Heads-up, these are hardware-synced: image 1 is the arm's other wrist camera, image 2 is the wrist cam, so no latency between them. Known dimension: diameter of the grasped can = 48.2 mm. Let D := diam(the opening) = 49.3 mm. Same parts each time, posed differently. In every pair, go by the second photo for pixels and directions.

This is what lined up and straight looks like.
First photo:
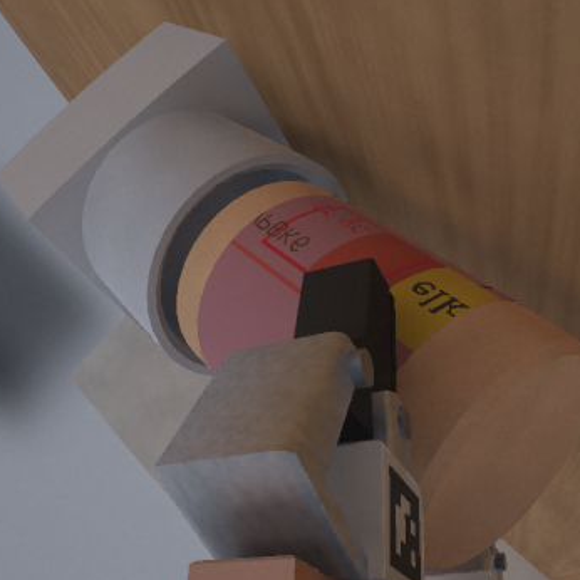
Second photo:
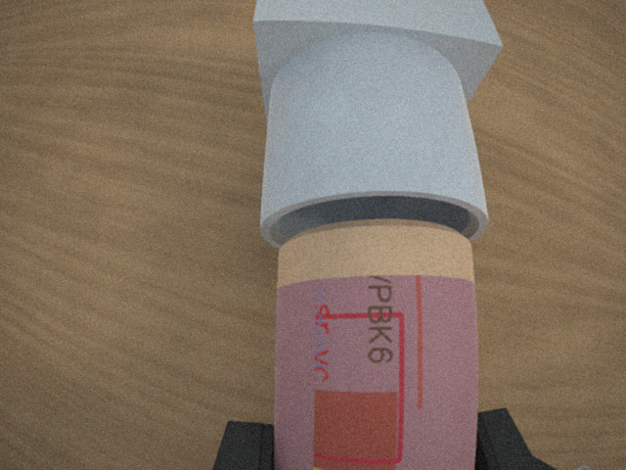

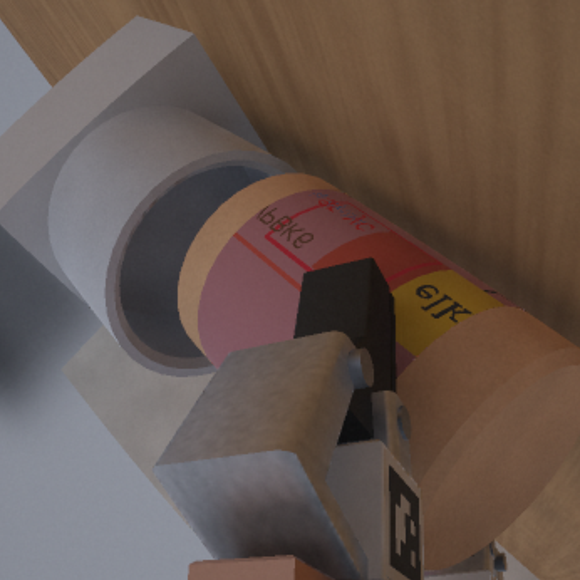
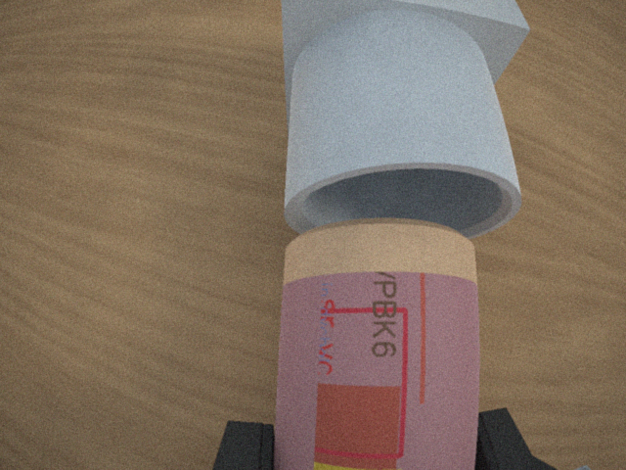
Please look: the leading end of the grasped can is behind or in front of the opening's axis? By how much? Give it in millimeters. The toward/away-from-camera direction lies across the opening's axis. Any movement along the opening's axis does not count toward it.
Behind, 6.6 mm
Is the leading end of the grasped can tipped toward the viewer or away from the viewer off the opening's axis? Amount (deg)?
Away, 2°
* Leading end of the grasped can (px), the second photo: (379,249)
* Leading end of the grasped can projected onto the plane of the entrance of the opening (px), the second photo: (379,229)
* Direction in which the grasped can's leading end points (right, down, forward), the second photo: [0.04, -0.95, 0.32]

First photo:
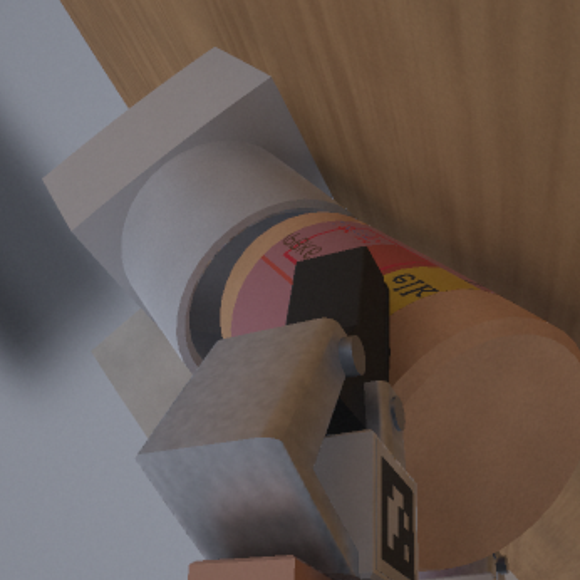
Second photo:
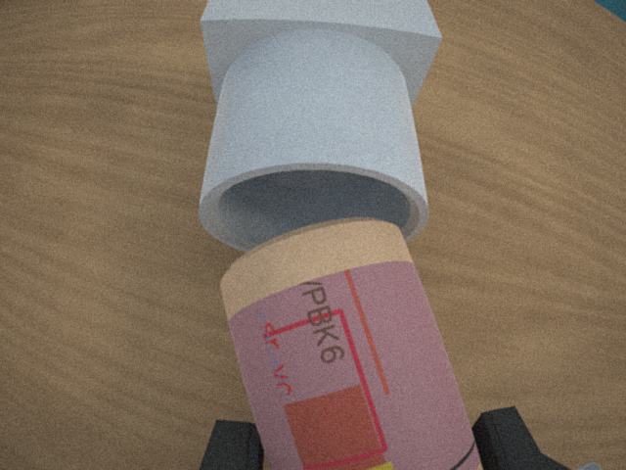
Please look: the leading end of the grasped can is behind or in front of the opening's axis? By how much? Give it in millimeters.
Behind, 5.2 mm
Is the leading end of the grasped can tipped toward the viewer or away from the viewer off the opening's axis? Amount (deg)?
0°
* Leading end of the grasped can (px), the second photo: (310,259)
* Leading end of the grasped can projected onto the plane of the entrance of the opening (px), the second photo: (310,234)
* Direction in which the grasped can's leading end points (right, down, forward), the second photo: [-0.29, -0.89, 0.36]
